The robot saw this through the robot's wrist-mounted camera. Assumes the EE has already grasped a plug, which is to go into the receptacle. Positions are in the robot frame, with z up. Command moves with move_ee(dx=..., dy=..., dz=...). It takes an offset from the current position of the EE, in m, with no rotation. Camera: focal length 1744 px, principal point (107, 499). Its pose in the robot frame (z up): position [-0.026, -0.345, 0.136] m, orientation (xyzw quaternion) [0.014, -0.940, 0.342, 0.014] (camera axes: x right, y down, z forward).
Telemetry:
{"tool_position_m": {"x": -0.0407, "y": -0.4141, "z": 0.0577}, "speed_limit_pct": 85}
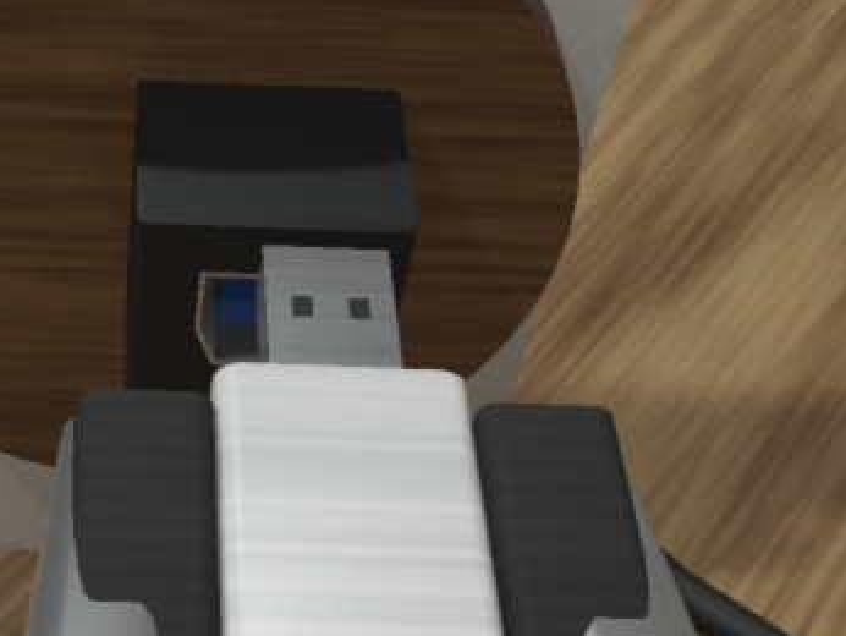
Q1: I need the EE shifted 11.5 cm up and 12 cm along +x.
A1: move_ee(dx=0.1200, dy=0.0000, dz=0.1150)
